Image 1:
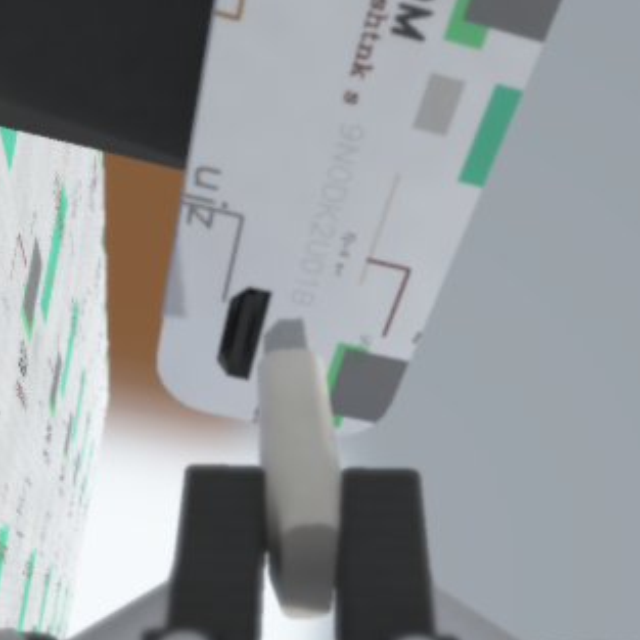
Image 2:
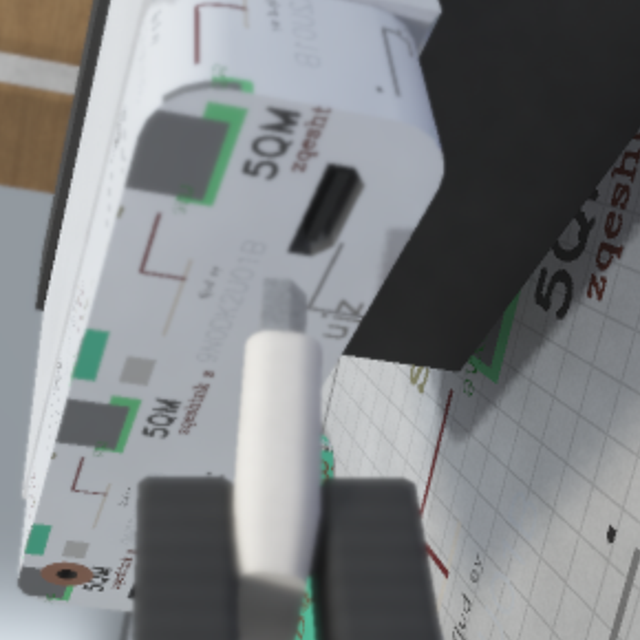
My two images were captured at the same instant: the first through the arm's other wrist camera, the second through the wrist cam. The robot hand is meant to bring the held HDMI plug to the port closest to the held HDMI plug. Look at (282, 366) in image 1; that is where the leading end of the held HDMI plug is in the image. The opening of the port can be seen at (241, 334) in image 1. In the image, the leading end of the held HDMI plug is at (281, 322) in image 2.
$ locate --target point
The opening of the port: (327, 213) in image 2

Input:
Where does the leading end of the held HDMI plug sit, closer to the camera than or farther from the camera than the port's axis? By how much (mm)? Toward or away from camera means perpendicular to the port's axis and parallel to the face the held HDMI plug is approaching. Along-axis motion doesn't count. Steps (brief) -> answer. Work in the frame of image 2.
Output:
Image 2: leading end at (281, 322), port at (327, 213)
Image 1: leading end at (282, 366), port at (241, 334)
Let g be the gap along the axis, d the offset away from image 2's camera, and s the offset to the right in image 2
s ≈ -6.2 mm
In image 2 it looks 10.8 mm out along the axis: 0.72 g + 0.69 d + 0.03 s = 10.8
In image 1 it looks 3.3 mm out along the axis: 0.59 g - 0.78 d + 0.21 s = 3.3
Solving: g = 12.1 mm, d = 3.3 mm
So: 3.3 mm farther
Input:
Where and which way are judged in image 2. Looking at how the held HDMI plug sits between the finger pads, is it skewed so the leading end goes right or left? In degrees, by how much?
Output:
6 deg right
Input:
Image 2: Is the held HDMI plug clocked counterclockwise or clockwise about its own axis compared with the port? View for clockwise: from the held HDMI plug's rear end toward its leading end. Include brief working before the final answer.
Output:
Across its leading end, its midline runs from (260, 320) to (302, 323)
Matched to the port, that would run from (260, 317) to (301, 326)
So it's rolled about 13° counterclockwise
So: Counterclockwise
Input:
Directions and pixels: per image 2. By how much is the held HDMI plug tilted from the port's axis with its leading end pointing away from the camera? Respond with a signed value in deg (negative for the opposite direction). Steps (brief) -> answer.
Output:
Leading end at (281, 322)
30 mm back along its center line: (269, 589)
If it were straight, that would be at (304, 594)
The difference has a component of 5.8 px closer to the camera
At about 5.05 px/mm, that's 5.8 / 5.05 = 1.1 mm
Its rear end leans asin(1.1 / 30) = 2° that way, so its leading end points farther from the camera
So: 2
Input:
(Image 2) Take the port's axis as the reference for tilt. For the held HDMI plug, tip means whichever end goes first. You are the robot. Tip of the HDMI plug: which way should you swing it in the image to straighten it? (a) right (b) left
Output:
b
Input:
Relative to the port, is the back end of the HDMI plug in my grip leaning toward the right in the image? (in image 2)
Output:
No
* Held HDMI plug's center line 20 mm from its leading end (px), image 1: (297, 486)
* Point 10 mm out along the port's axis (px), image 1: (237, 382)
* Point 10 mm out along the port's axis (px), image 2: (336, 281)
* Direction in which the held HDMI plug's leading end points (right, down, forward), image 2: [0.11, -0.71, 0.69]
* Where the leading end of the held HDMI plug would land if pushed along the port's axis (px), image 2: (274, 239)
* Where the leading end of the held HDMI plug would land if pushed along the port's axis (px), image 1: (284, 307)
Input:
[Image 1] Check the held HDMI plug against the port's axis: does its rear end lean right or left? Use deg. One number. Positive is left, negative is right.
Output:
-6
